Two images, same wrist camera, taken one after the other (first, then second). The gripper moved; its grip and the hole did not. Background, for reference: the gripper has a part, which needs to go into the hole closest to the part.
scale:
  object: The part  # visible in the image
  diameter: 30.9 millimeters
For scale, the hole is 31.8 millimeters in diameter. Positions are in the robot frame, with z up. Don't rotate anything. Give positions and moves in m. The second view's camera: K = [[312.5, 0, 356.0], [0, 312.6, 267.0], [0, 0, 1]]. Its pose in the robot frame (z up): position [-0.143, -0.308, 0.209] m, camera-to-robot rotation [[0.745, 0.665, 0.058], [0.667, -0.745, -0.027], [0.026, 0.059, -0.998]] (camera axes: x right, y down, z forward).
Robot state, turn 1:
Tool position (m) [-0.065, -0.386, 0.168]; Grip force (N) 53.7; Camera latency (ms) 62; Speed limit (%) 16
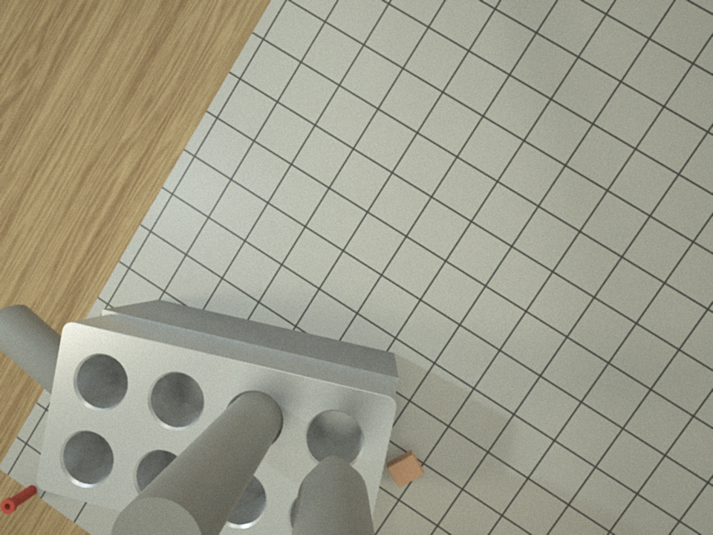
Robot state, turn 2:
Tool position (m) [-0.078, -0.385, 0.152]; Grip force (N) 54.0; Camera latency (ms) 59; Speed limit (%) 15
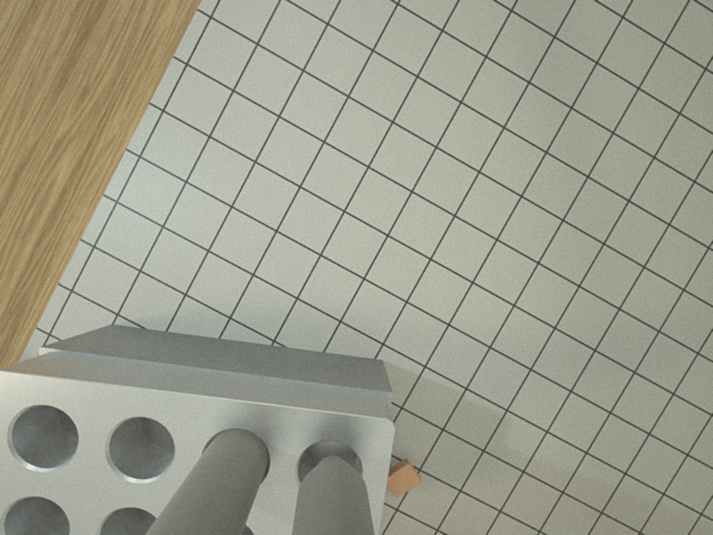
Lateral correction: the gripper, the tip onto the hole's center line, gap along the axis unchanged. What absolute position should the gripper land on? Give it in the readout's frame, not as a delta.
[-0.078, -0.387, 0.152]
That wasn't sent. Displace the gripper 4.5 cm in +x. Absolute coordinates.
[-0.033, -0.385, 0.152]
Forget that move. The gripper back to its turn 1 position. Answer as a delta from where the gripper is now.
[0.013, -0.001, 0.016]
